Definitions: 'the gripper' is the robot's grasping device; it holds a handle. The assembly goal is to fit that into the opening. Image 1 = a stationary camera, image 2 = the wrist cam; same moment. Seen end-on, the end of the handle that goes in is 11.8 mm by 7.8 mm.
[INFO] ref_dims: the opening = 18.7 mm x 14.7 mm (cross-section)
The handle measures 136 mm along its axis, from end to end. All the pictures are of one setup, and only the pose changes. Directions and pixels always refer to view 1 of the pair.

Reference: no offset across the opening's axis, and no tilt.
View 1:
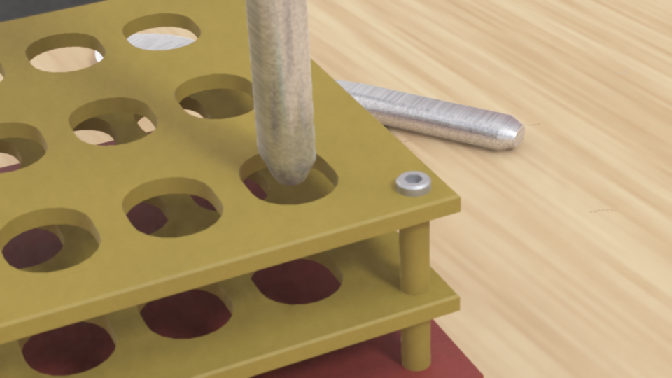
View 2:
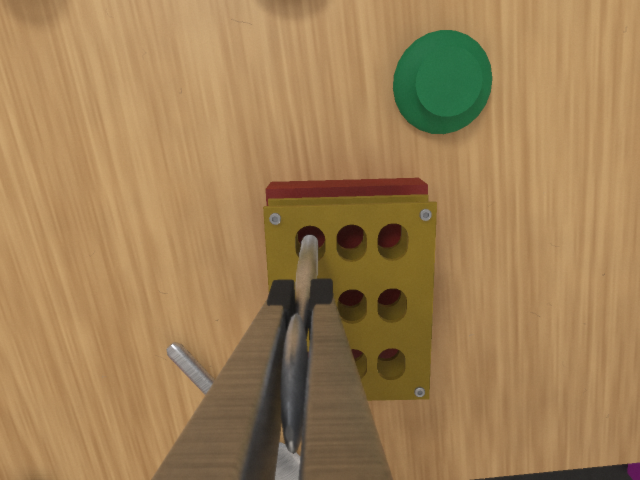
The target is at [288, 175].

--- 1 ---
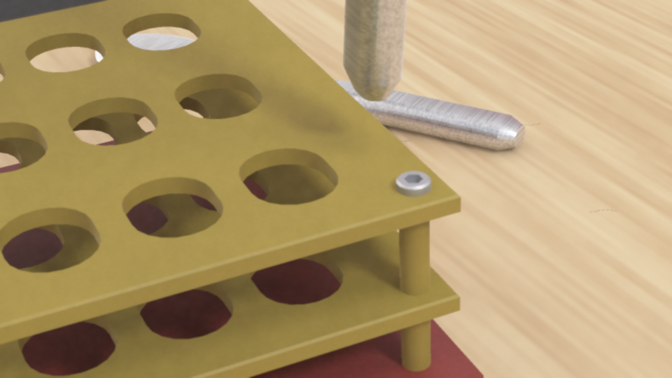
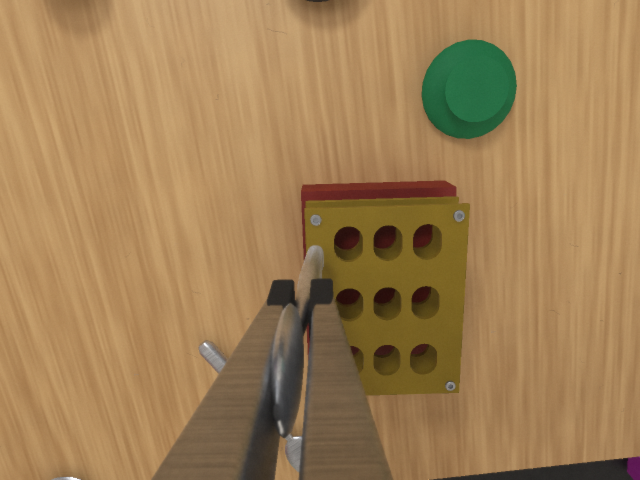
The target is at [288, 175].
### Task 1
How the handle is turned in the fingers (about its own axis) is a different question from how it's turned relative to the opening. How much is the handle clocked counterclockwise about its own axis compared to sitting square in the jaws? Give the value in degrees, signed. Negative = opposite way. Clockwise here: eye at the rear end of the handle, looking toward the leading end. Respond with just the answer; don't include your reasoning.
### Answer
1
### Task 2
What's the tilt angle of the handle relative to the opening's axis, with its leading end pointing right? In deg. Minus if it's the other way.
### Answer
-4
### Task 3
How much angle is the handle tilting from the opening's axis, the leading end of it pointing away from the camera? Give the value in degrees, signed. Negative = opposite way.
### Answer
3
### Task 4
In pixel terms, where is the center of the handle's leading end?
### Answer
[371, 91]

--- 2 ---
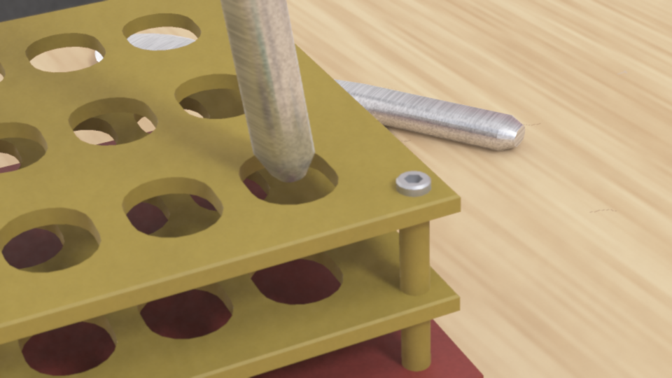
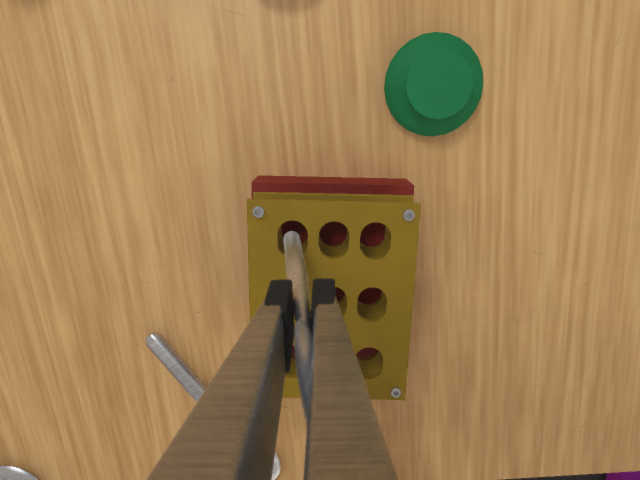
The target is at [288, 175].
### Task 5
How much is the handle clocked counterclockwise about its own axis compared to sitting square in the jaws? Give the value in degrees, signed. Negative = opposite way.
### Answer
9
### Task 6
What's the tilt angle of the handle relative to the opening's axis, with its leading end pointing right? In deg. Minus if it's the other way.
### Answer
6
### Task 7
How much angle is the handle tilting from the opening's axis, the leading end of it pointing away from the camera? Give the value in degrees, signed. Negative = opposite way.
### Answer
1
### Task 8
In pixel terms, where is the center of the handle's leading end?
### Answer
[287, 172]

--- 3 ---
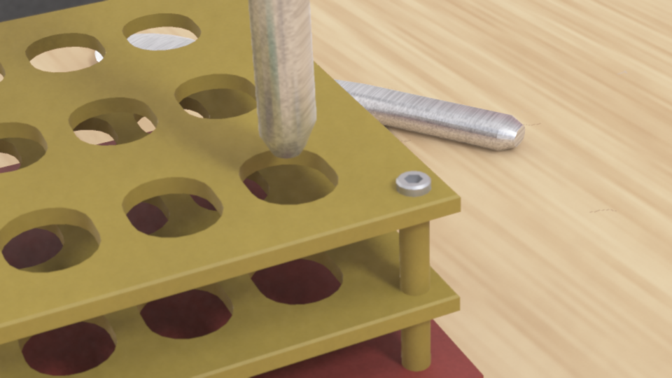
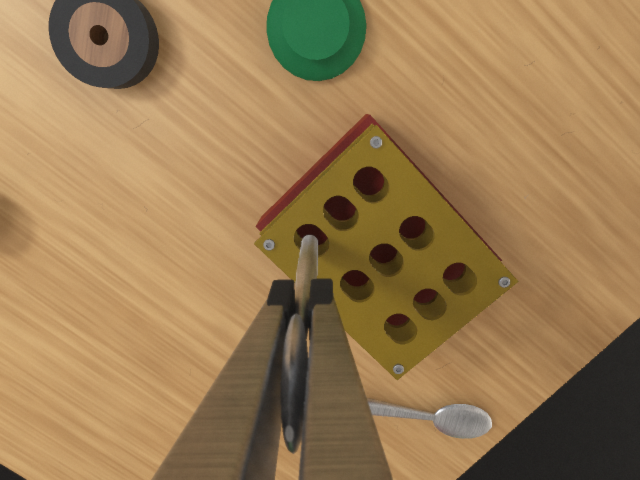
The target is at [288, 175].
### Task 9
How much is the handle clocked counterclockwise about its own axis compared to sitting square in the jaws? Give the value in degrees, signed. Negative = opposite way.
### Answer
0
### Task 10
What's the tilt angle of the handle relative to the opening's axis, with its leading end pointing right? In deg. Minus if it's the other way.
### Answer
0
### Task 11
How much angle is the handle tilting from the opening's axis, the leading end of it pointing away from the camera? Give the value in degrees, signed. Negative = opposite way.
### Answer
0
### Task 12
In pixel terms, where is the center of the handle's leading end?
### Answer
[289, 147]

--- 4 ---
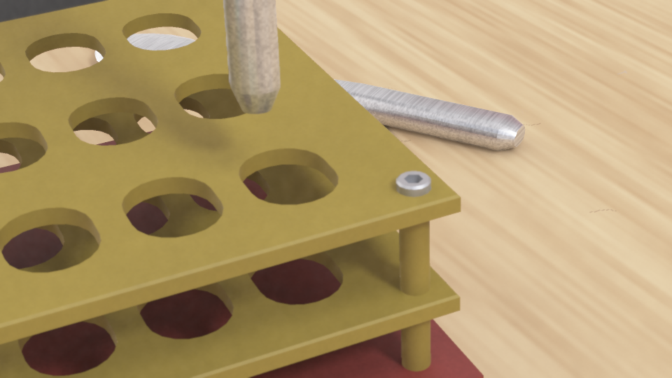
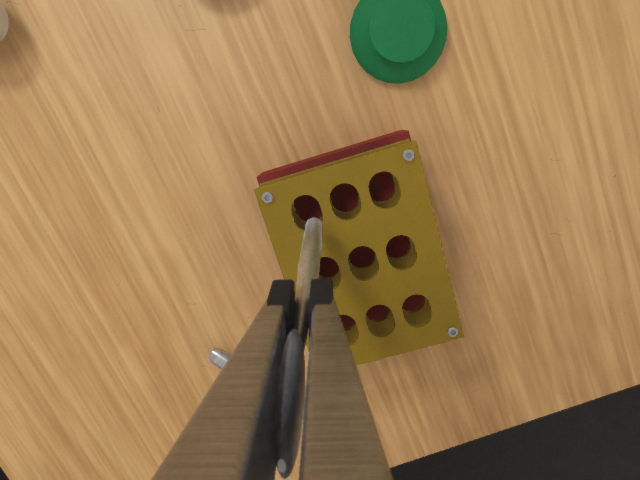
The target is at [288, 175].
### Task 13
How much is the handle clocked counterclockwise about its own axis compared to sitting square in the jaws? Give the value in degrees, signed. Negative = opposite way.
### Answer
0
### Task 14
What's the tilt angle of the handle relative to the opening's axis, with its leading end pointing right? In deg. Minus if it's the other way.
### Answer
-1
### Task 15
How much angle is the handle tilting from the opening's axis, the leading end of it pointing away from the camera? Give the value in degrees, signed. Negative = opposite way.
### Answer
-9
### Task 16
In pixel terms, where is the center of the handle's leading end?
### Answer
[256, 107]
